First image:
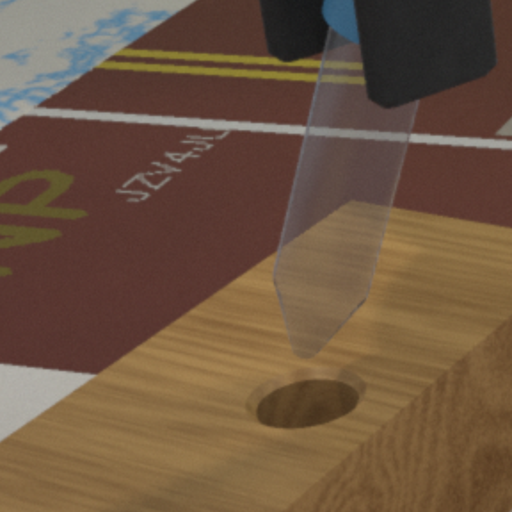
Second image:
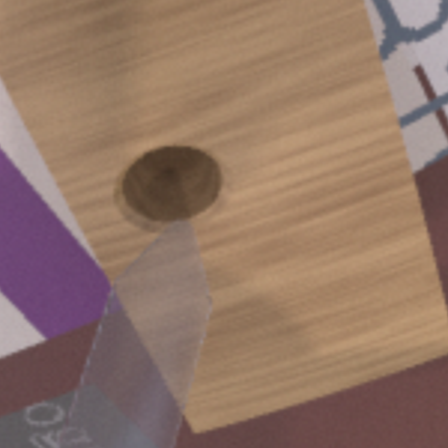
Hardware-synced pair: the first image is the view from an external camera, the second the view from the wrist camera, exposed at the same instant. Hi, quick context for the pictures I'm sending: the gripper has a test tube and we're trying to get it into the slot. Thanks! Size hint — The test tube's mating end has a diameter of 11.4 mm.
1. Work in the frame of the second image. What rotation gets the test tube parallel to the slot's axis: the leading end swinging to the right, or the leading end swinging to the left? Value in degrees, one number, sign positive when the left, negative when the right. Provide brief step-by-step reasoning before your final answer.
Leading end at (182, 227)
20 mm back along its center line: (140, 368)
If it were straight, that would be at (200, 351)
The difference has a component of 62.6 px to the left
At about 9.48 px/mm, that's 62.6 / 9.48 = 6.6 mm
Its rear end leans asin(6.6 / 20) = 19° that way, so its leading end points to the right
Answer: 19

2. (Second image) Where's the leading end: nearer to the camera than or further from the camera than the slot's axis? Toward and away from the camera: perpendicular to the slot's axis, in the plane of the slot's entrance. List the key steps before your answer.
The second image: leading end at (182, 227), slot at (173, 190)
The first image: leading end at (304, 351), slot at (306, 397)
Let g be the gap along the axis, d the offset away from the second image's camera, and s the offset to the right in the second image
s ≈ 0.4 mm
In the second image it looks 4.6 mm out along the axis: 0.65 g + 0.76 d = 4.6
In the first image it looks 0.7 mm across the axis (right is positive): 0.8 d - 0.59 s = 0.7
Solving: g = 5.7 mm, d = 1.2 mm
Answer: Further

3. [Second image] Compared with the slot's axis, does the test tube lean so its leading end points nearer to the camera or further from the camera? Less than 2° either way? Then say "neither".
Nearer
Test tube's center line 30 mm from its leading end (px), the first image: (355, 142)
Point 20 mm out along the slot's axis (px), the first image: (280, 249)
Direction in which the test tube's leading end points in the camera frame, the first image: [-0.30, 0.81, 0.51]
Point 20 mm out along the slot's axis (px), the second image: (190, 307)
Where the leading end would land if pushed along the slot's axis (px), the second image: (178, 197)
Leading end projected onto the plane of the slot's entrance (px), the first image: (311, 391)
